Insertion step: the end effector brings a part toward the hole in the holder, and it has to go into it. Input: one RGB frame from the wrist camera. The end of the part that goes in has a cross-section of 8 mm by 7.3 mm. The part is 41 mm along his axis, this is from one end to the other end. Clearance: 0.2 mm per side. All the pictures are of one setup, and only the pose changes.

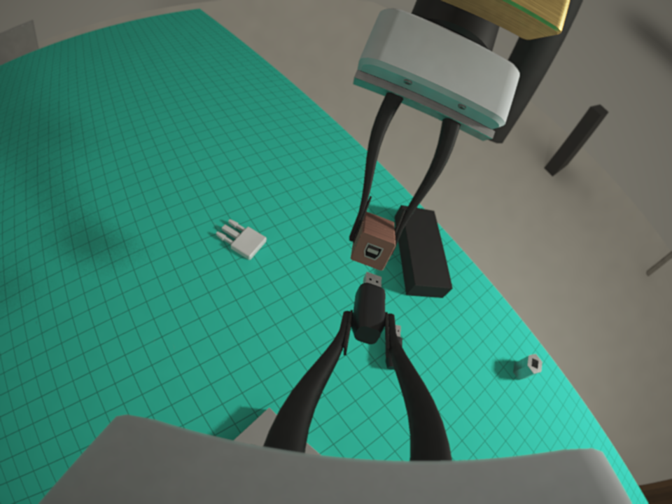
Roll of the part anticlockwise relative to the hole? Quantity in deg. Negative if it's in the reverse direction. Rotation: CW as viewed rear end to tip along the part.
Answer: 0
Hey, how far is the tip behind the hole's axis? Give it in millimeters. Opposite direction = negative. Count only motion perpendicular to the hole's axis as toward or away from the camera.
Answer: -0.1
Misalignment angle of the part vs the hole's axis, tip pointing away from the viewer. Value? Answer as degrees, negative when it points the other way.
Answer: 0
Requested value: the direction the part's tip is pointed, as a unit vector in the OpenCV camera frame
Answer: [0.12, -0.49, 0.86]

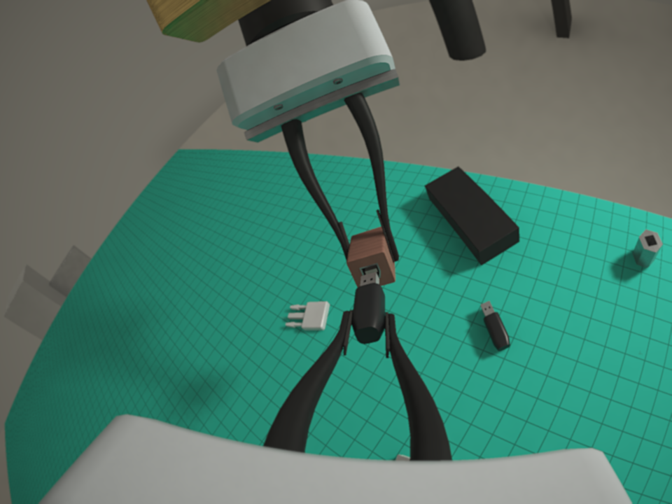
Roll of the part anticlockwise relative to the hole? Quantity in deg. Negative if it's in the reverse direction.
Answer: 0
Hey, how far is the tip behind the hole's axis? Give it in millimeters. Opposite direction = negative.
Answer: +0.1
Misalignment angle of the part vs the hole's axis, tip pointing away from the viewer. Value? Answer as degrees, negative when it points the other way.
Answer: 0
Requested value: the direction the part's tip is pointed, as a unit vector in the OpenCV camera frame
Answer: [0.12, -0.50, 0.86]

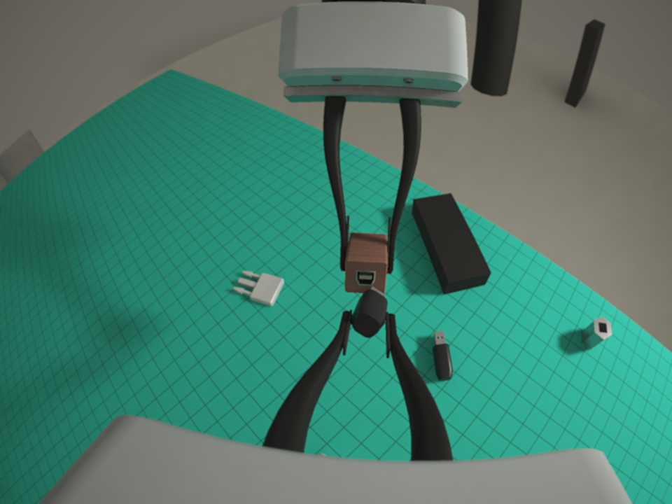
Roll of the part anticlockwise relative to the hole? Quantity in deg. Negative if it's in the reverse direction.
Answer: -29
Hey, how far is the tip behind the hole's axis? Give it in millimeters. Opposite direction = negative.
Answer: +9.4
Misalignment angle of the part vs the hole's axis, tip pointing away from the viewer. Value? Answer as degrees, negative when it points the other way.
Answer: +21
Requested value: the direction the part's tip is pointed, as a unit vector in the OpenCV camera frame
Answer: [0.19, -0.17, 0.97]
